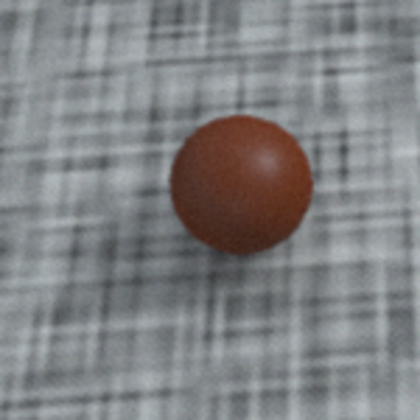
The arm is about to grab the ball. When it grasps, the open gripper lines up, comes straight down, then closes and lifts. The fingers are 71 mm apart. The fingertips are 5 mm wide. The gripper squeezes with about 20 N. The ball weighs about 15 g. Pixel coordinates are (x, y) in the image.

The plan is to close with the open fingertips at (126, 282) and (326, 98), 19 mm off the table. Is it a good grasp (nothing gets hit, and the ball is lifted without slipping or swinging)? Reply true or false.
true
